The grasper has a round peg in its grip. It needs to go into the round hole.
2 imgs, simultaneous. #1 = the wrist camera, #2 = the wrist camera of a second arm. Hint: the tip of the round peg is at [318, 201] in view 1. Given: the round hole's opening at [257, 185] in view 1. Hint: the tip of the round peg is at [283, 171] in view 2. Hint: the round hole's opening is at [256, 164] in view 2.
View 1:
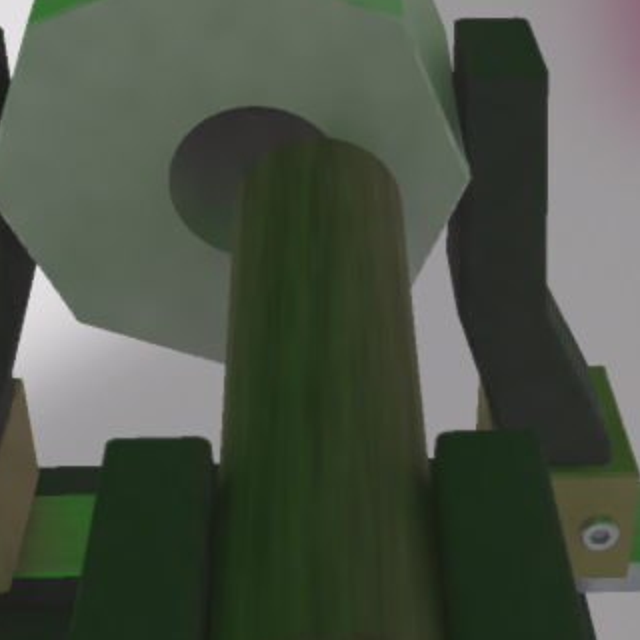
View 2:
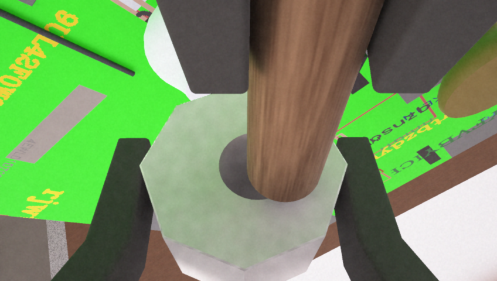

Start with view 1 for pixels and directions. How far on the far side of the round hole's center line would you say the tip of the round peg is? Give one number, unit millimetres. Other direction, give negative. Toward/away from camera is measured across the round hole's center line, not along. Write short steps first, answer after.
View 1: tip at [318, 201], round hole at [257, 185]
View 2: tip at [283, 171], round hole at [256, 164]
Let g be the gap along the axis, d the offset away from view 1's camera, and s the offset to the right in view 1
s ≈ 6.4 mm
In view 1 it looks 1.3 mm out along the axis: 0.54 g + 0.84 d - 0.03 s = 1.3
In view 2 it looks -1.3 mm out along the axis: 0.47 g - 0.88 d + 0.03 s = -1.3
Solving: g = 0.1 mm, d = 1.7 mm
Answer: 1.7
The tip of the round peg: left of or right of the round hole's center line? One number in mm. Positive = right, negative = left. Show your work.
Tip at [318, 201], round hole at [257, 185]
Gap along the axis ≈ 0.1 mm
Pushed straight in, it lands at [318, 200]
Its miss has a component of 60.6 px right
Scale that way ≈ 9.52 px/mm
Offset = 60.6 / 9.52 = 6.4 mm
Answer: 6.4
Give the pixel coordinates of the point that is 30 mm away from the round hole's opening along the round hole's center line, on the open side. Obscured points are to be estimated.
[251, 370]
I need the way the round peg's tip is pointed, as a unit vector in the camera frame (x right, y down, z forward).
[-0.03, -0.68, 0.73]
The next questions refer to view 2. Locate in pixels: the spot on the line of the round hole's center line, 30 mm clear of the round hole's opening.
[260, 87]
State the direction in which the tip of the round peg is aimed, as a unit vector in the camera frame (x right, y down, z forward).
[-0.01, 0.52, 0.86]
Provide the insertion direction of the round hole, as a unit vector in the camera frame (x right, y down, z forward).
[-0.01, 0.52, 0.86]
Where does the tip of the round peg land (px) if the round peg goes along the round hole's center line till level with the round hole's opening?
[283, 171]
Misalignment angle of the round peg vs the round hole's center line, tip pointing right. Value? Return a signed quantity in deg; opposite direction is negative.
0
